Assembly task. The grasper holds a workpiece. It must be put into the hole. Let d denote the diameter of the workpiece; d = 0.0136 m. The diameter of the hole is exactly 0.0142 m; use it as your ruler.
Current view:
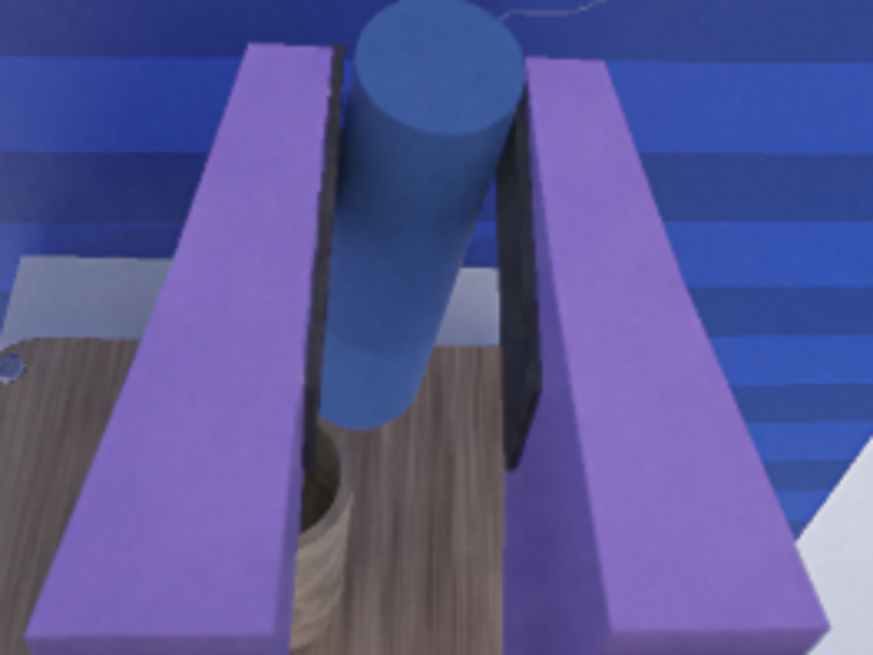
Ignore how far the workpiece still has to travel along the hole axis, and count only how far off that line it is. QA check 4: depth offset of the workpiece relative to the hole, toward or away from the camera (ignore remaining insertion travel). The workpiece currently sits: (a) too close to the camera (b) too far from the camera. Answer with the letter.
b
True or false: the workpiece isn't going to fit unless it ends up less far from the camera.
True
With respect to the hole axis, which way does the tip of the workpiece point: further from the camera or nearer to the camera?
Nearer
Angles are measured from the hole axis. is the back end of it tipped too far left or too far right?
right
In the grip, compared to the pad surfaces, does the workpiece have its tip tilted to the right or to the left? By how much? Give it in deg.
Left, 4 deg
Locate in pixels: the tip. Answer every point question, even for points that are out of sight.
(360, 366)
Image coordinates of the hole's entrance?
(280, 474)
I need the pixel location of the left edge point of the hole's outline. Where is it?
(218, 476)
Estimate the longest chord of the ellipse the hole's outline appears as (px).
130 px
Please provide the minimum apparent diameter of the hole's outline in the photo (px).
118 px
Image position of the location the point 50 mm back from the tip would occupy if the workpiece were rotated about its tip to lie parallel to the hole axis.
(385, 112)
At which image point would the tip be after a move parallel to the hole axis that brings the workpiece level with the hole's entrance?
(354, 432)
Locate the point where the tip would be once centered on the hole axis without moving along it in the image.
(279, 411)
